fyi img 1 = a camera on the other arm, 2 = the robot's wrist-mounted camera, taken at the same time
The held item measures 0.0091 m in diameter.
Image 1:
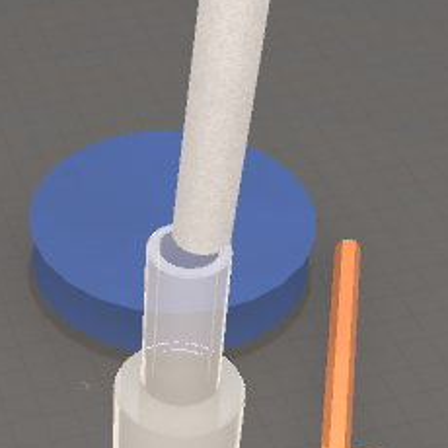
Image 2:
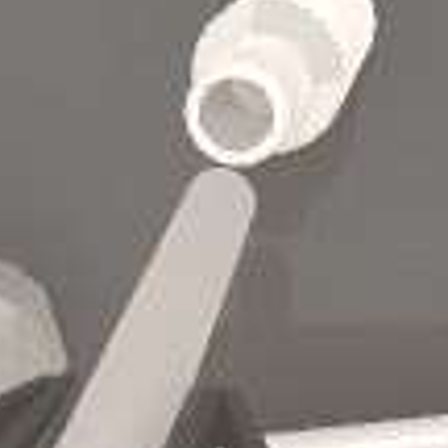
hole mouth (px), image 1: (189, 247)
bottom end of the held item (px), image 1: (201, 234)
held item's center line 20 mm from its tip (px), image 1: (215, 132)
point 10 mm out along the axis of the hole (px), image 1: (192, 200)
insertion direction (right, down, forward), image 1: [0.04, 0.71, 0.70]
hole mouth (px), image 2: (236, 114)
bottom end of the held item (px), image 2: (221, 201)
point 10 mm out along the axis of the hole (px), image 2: (225, 128)
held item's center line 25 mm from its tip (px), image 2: (195, 259)
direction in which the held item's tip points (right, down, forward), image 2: [0.06, -0.33, 0.94]
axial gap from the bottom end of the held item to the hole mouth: 11.0 mm
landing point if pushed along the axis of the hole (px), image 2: (233, 184)
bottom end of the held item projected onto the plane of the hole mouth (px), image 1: (197, 286)
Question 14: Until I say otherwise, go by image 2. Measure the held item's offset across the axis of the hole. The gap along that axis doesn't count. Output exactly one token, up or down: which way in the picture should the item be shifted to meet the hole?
up
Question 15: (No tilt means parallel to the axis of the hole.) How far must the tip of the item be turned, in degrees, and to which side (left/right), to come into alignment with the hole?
2 degrees, right
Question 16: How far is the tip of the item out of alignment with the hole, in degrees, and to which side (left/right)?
2 degrees, left
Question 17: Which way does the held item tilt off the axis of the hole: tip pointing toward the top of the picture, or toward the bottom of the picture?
up
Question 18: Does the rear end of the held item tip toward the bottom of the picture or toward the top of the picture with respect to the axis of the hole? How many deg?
3° down
